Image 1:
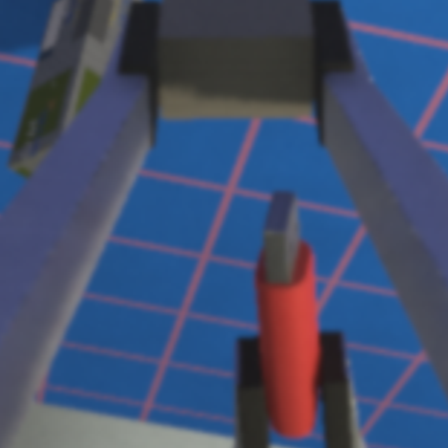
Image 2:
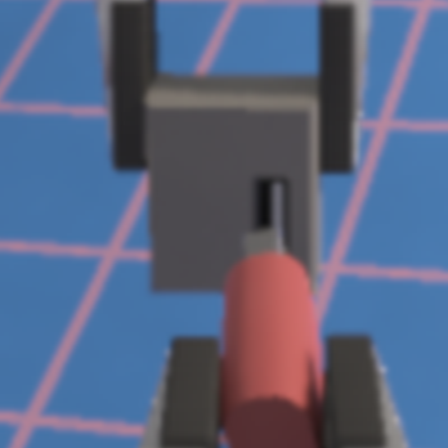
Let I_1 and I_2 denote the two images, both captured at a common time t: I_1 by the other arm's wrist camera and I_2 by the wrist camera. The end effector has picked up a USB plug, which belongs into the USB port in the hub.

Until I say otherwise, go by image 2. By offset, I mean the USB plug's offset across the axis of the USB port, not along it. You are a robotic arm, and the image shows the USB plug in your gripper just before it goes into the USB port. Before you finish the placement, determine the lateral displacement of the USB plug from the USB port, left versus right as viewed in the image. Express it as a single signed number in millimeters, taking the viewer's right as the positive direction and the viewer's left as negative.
+2 mm
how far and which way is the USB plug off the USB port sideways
2 mm right
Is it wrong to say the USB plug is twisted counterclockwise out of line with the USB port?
No
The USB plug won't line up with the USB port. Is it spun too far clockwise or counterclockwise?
It's spun 12° too far counterclockwise.
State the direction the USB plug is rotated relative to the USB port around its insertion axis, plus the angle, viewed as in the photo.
counterclockwise, 12°
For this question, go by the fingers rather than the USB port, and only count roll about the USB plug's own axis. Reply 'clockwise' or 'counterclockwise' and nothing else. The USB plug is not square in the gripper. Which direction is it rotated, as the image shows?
counterclockwise
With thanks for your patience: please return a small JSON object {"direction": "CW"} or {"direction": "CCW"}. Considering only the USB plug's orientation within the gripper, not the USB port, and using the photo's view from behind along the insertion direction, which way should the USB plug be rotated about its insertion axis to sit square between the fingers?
{"direction": "CW"}
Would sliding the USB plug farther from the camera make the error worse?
No
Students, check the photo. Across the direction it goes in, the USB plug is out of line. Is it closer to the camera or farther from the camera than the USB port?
Closer
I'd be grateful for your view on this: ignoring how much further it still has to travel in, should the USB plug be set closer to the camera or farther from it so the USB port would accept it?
farther
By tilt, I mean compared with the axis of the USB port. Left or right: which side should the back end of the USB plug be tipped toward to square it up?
Left
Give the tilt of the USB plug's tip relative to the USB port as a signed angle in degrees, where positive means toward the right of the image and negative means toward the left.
-4°
